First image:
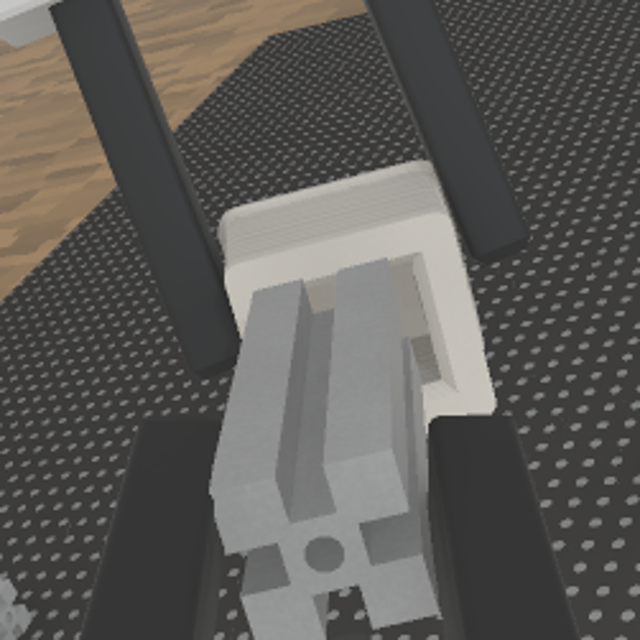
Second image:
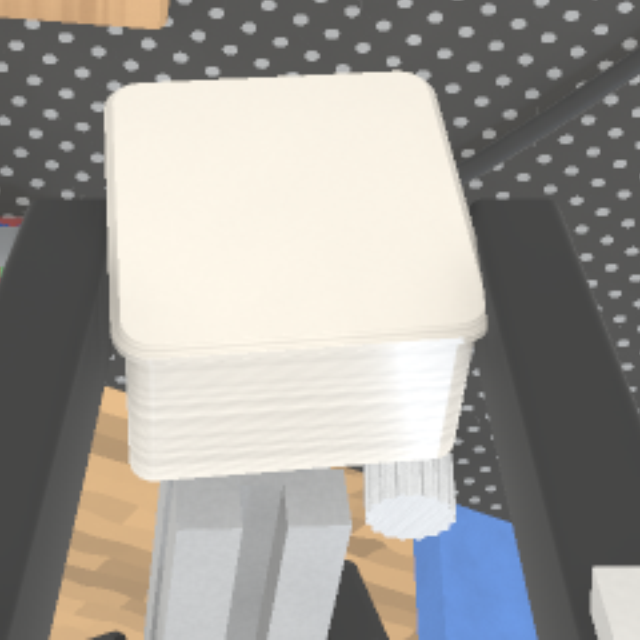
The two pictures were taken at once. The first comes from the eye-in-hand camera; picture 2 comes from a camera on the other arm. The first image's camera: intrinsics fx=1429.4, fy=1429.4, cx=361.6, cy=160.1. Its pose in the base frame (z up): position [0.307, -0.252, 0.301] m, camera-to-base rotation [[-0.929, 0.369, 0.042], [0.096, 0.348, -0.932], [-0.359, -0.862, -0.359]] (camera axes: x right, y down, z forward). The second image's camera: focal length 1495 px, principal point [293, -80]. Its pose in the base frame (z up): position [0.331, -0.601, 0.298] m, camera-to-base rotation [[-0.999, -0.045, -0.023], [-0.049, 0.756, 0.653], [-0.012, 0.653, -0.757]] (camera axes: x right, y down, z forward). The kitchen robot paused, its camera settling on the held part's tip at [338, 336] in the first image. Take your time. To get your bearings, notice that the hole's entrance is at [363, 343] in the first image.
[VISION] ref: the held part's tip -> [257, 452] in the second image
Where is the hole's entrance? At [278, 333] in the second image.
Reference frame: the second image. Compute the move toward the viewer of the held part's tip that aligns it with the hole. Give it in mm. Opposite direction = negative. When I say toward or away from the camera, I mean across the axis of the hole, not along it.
-7.8
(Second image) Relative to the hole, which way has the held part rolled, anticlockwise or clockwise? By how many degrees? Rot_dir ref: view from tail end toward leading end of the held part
Anticlockwise, 1 degree
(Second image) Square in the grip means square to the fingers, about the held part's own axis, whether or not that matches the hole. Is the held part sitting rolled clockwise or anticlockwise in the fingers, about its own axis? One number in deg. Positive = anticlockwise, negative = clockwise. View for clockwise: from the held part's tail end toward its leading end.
15
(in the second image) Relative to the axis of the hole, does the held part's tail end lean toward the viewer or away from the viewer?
Toward
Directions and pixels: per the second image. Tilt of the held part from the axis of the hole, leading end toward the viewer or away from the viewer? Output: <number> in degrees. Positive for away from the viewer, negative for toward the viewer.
3
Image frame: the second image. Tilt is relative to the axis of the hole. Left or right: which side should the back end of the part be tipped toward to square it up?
Right
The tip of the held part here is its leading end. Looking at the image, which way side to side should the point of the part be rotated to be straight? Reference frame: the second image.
Left
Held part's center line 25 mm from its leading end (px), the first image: [333, 410]
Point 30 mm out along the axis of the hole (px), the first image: [378, 434]
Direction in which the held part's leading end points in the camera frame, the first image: [0.01, -0.26, 0.96]
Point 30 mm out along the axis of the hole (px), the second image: [268, 480]
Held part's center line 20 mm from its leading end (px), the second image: [241, 551]
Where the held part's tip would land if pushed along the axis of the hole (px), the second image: [261, 389]
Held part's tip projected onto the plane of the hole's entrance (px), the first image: [334, 304]
